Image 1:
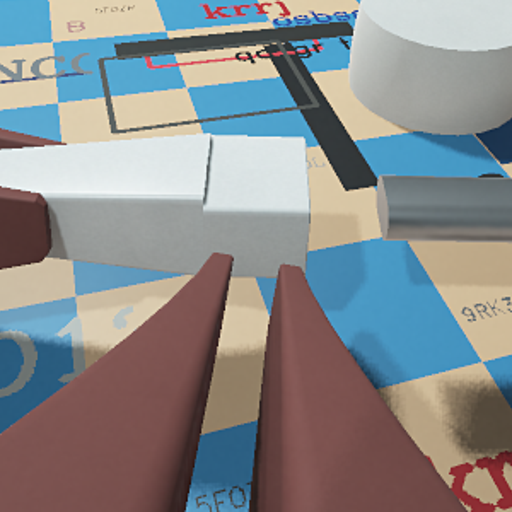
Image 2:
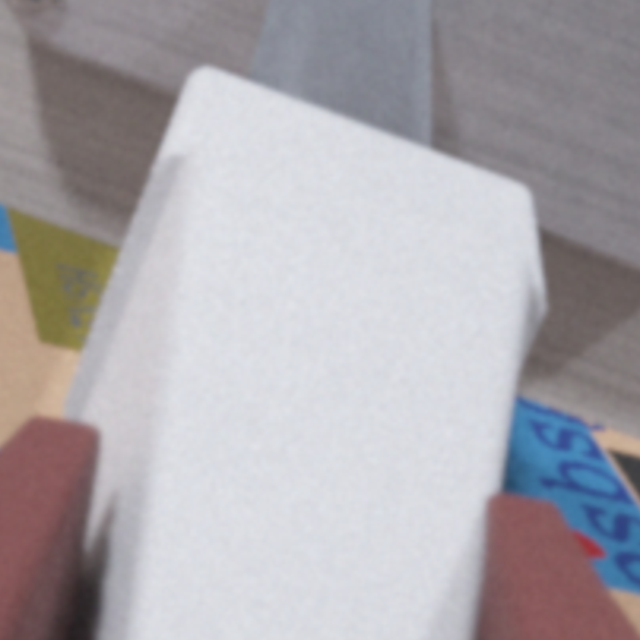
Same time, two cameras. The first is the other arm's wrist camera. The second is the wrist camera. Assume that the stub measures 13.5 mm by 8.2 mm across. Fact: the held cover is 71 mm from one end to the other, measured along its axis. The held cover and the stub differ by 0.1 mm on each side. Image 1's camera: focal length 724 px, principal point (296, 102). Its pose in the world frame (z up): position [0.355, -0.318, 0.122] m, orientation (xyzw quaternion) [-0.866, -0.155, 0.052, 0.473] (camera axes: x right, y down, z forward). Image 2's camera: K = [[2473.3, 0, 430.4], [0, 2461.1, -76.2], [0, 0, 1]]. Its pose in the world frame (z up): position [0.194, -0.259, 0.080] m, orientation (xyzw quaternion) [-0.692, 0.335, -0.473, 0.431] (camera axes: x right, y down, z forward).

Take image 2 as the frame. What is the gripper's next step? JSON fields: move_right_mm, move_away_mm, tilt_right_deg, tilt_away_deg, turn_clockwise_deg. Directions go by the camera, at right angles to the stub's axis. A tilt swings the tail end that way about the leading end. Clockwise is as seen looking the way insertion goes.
{"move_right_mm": 0.0, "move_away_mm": 0.0, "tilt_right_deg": 0, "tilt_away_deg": 0, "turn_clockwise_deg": 0}

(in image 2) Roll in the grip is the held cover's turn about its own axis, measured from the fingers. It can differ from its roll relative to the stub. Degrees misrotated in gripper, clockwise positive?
+11°
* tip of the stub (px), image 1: (382, 207)
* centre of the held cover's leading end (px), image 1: (305, 205)
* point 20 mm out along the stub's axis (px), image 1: (273, 205)
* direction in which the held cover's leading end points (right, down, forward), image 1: [1.00, 0.03, 0.06]
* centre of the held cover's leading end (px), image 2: (318, 248)
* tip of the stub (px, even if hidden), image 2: (327, 177)
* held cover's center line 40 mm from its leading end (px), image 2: (277, 545)
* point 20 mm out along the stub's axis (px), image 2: (313, 281)
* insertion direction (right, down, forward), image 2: [0.00, -0.20, 0.98]
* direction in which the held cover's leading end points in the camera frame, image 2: [0.00, -0.19, 0.98]
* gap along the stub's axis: 14.2 mm
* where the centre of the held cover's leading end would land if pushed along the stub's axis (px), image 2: (328, 177)
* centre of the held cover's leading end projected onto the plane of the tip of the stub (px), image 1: (382, 207)
